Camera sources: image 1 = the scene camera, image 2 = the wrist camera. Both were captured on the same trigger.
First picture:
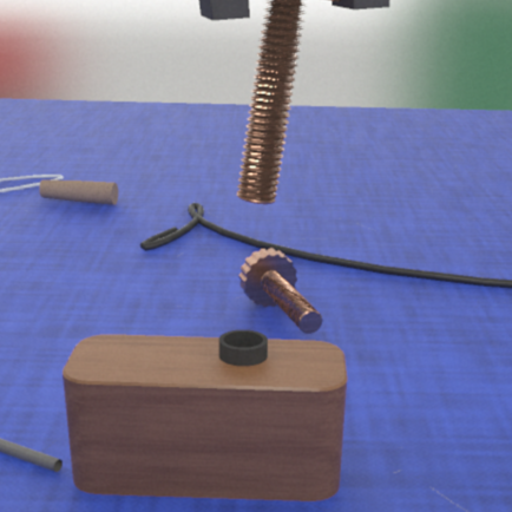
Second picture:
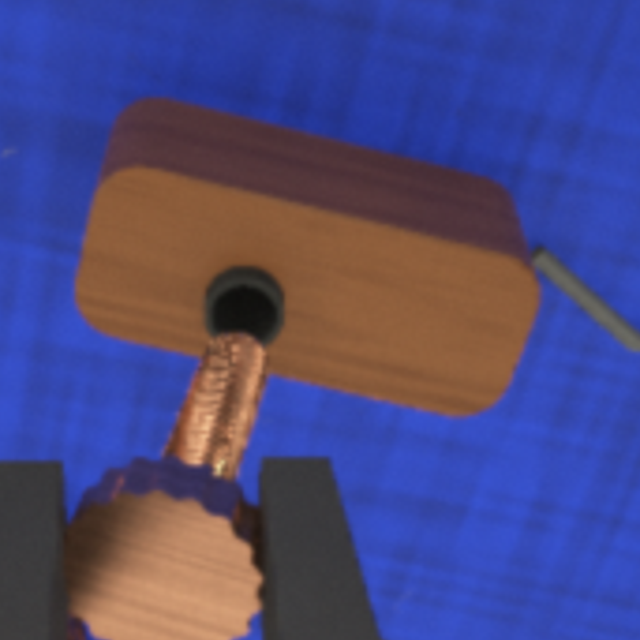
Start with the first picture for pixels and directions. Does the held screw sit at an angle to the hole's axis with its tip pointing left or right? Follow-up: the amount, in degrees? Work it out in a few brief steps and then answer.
Tip at (255, 199)
30 mm back along its center line: (275, 70)
If it were straight, that would be at (257, 69)
The difference has a component of 17.9 px right
At about 4.35 px/mm, that's 17.9 / 4.35 = 4.1 mm
Its back end leans asin(4.1 / 30) = 8° that way, so its tip points left
Final answer: 8° left
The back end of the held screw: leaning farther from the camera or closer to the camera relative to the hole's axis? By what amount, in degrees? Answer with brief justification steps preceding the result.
If it were straight, the held screw would be seen about 75° from end-on
It's seen about 76° from end-on
Its back end leans 76 - 75 = 1° farther from the camera, so its tip points closer to the camera
Final answer: 1° farther
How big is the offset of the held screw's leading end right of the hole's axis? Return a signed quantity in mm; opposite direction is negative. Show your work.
Tip at (255, 199), hole at (243, 339)
Gap along the axis ≈ 43.9 mm
Pushed straight in, it lands at (253, 360)
Its miss has a component of 10.5 px right
Scale that way ≈ 3.62 px/mm
Offset = 10.5 / 3.62 = 2.9 mm
Final answer: 2.9
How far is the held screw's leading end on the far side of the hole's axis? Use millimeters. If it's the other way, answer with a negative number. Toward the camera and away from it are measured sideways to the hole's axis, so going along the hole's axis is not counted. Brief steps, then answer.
The first picture: tip at (255, 199), hole at (243, 339)
The second picture: tip at (237, 362), hole at (244, 315)
Let g be the gap along the axis, d the offset away from the first picture's camera, and s the offset to the right in the first picture
s ≈ 2.9 mm
In the first picture it looks 34.4 mm out along the axis: 0.91 g + 0.41 d = 34.4
In the second picture it looks 6.6 mm out along the axis: 0.44 g + 0.89 d - 0.14 s = 6.6
Solving: g = 44.1 mm, d = -13.9 mm
Final answer: -13.9
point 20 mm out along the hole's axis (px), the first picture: (243, 272)
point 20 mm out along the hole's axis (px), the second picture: (241, 371)
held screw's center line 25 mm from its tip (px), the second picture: (205, 450)
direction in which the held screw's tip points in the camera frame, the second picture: [0.19, -0.54, 0.82]
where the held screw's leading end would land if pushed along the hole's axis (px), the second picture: (244, 238)
